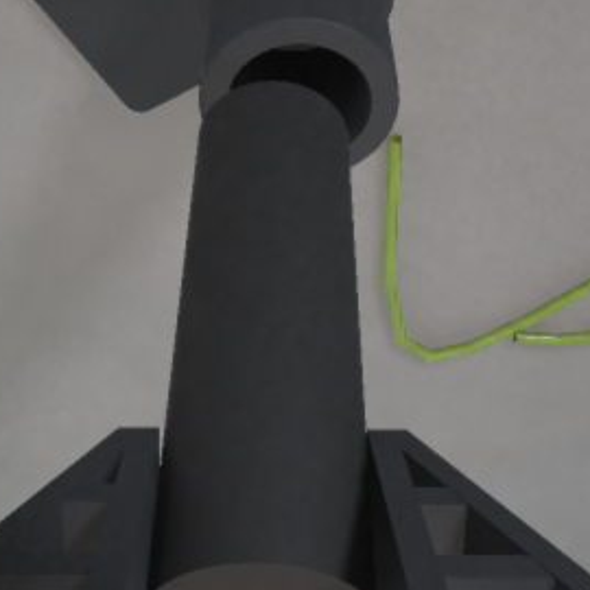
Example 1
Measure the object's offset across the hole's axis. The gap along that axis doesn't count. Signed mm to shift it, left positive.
-3 mm
